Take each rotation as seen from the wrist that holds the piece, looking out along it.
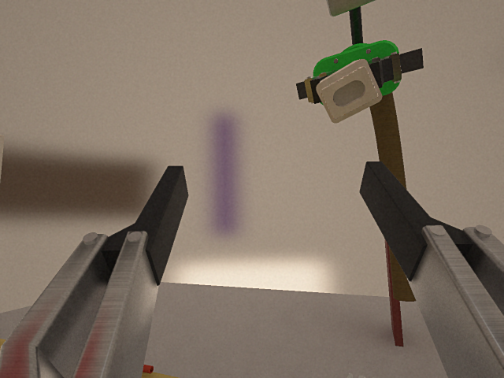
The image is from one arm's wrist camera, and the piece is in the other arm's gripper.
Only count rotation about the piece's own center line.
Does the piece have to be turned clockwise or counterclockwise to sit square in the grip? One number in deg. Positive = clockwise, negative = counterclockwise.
-15
